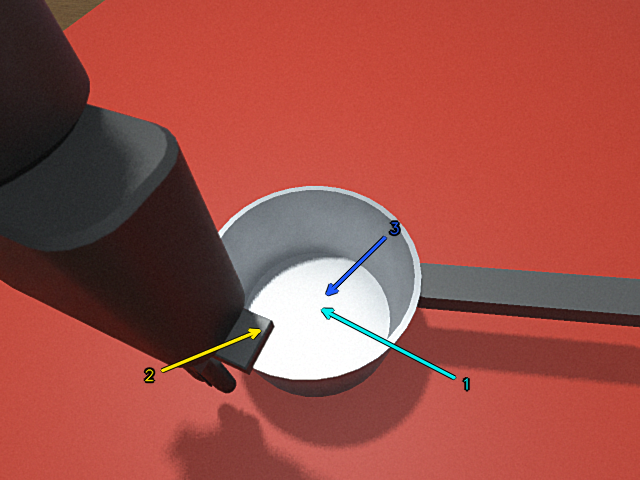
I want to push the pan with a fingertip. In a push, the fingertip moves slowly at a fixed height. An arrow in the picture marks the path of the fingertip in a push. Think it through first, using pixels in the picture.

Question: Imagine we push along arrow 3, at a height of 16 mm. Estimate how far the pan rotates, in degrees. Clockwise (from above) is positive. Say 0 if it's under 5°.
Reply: Center of mass: (327, 299)
Path: (384, 238) to (328, 293)
Looking along the push, its line passes 7 mm right of the center of mass.
Pushing on the right turns it counterclockwise.
Answer: -17
